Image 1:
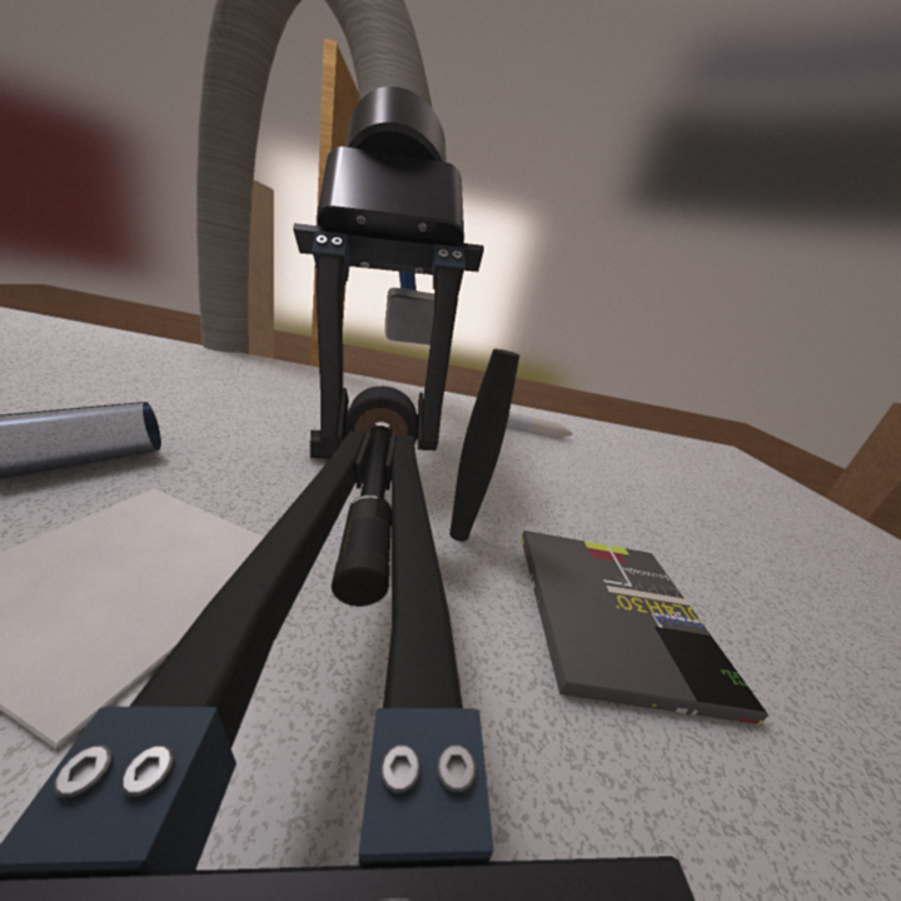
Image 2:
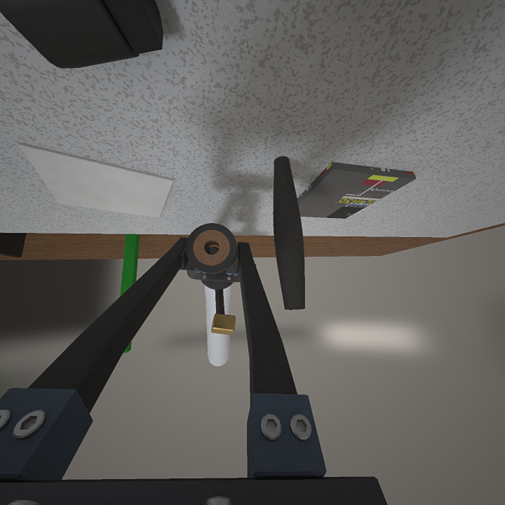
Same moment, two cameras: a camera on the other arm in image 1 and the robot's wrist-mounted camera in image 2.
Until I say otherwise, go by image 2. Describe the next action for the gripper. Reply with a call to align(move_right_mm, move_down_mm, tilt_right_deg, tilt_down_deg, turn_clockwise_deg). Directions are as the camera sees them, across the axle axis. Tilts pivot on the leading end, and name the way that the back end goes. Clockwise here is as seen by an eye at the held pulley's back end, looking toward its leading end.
align(-0.1, 0.1, 0, 0, 0)
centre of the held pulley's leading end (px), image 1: (381, 432)
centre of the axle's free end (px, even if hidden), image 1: (381, 432)
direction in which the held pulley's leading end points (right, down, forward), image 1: [0.11, 0.48, -0.87]
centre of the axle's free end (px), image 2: (213, 251)
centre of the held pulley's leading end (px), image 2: (214, 251)
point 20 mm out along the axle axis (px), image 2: (210, 246)
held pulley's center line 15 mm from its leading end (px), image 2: (211, 247)
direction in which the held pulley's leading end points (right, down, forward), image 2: [-0.09, 0.17, 0.98]
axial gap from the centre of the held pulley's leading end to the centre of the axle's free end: 0.2 mm
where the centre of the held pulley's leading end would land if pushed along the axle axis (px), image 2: (214, 251)
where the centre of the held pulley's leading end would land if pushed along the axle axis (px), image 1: (381, 432)
